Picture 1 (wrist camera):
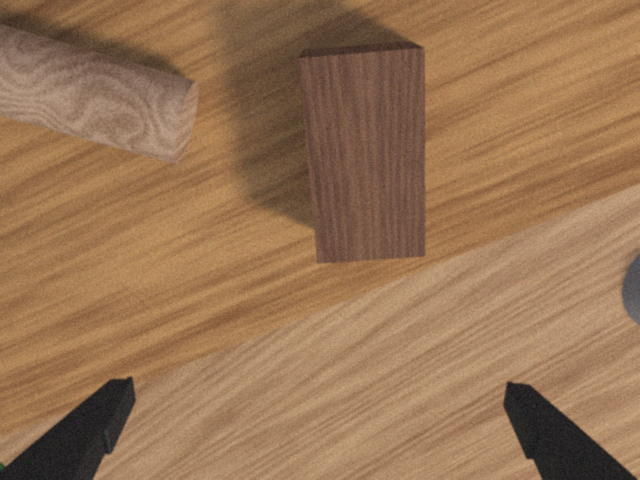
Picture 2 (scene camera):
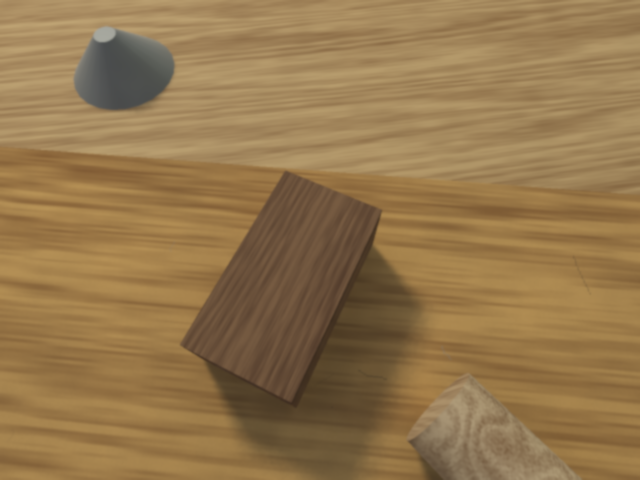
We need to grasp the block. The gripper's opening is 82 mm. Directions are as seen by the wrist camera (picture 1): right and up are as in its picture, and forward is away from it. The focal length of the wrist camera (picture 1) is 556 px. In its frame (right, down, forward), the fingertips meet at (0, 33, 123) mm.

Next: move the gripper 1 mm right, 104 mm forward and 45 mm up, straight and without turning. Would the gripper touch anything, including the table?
No.

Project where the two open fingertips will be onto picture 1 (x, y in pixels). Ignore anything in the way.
(221, 209) and (421, 212)

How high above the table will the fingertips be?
43 mm
